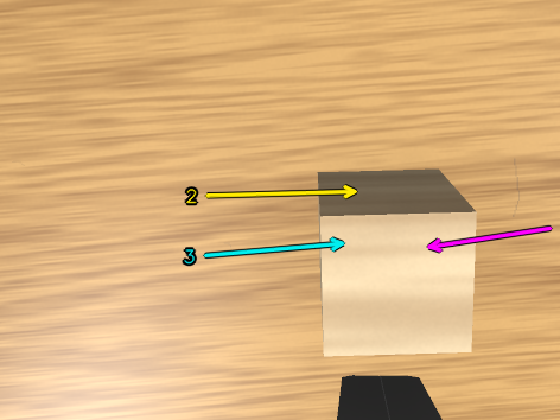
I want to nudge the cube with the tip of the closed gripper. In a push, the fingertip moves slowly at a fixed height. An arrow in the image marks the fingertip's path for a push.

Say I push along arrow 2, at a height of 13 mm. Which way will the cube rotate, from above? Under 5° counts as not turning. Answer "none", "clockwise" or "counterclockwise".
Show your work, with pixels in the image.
The push goes from (207, 195) to (354, 191).
In the image, it goes mostly right.
The center of mass is at (386, 253).
The push's line passes above the center of mass.
Pushing right, above the center of mass, turns it clockwise.
Answer: clockwise
